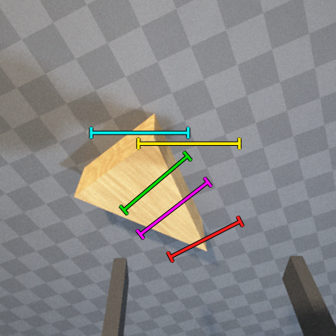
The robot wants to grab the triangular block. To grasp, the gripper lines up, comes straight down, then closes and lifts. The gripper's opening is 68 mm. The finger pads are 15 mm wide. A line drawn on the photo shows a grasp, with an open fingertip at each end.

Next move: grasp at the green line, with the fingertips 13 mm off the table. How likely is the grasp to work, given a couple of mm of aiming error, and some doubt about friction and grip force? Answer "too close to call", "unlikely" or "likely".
likely
